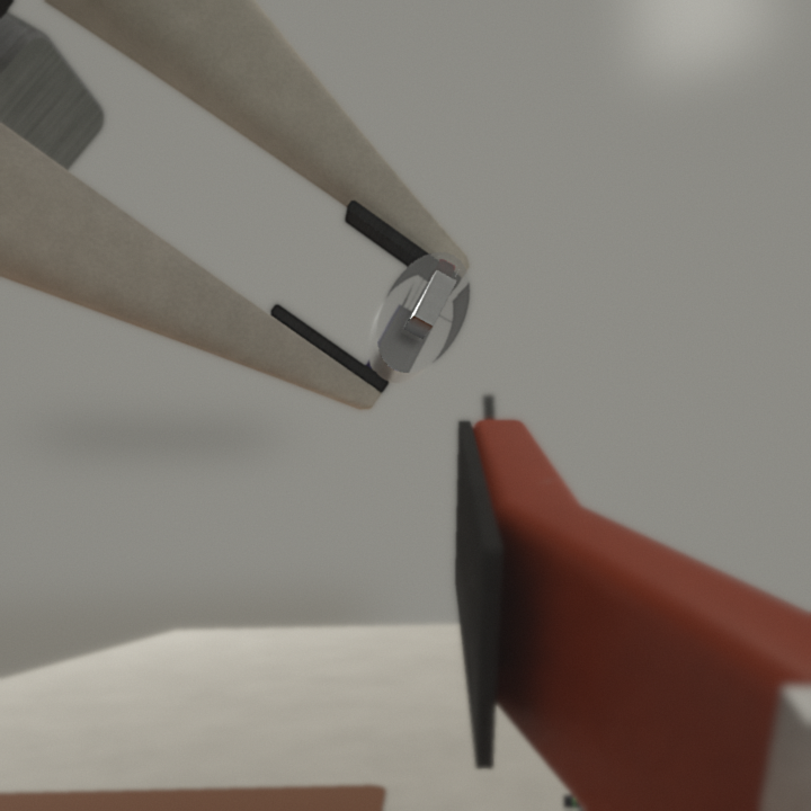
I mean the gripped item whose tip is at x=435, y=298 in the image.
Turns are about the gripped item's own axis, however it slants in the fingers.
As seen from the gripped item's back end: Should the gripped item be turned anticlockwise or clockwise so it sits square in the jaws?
anticlockwise
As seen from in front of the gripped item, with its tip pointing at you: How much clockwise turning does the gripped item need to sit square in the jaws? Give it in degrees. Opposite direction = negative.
7
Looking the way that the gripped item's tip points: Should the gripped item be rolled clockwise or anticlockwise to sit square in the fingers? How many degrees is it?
7 degrees anticlockwise
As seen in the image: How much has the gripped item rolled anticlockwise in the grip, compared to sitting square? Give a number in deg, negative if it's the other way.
7
